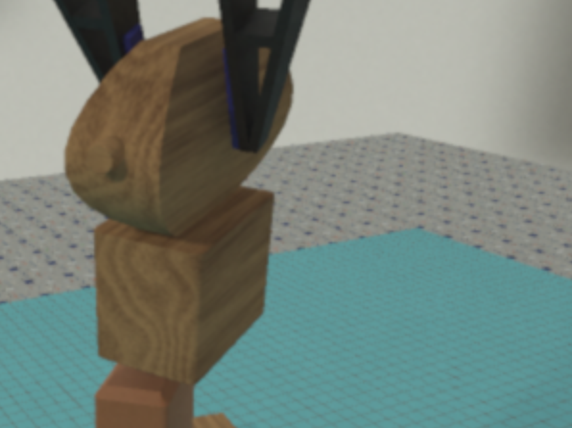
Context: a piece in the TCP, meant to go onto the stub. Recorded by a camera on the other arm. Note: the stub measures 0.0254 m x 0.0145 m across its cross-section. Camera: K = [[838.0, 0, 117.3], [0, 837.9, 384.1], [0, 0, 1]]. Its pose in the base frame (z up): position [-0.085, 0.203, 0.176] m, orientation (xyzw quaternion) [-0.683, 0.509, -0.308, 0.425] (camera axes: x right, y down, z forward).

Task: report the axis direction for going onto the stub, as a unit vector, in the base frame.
[0.00, 0.00, -1.00]
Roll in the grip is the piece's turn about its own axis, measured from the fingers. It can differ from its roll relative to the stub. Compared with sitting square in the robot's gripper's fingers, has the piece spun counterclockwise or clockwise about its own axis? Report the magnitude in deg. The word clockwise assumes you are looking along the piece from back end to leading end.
counterclockwise, 1.5°
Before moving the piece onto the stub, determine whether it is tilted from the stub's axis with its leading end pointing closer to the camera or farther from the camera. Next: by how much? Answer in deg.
farther, 6.8°
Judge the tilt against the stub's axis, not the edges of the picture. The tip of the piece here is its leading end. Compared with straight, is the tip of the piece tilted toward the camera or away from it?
The tip is tilted 6.8° away from the camera.
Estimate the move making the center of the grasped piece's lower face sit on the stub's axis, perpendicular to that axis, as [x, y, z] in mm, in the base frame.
[-0.5, 7.0, 0.0]
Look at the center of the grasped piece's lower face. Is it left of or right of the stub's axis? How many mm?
right, 7.0 mm
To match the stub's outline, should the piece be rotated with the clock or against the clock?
against
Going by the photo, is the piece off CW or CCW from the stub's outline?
It's off 14.1° CW.
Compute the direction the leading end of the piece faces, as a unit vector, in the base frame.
[0.11, 0.03, -0.99]
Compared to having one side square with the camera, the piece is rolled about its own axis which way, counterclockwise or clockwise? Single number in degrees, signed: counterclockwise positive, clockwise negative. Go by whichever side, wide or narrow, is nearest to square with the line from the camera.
-26.3
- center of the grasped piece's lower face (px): (183, 333)
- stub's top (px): (147, 364)
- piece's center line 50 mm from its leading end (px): (192, 58)
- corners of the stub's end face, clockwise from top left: (135, 339), (187, 345), (160, 392), (103, 385)
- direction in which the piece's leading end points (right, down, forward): [0.02, 0.83, 0.55]
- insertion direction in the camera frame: [0.01, 0.89, 0.45]
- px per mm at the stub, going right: 5.1
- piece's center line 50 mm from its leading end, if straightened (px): (191, 52)
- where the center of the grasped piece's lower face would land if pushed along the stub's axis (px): (183, 367)
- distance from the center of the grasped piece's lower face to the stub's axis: 7.1 mm
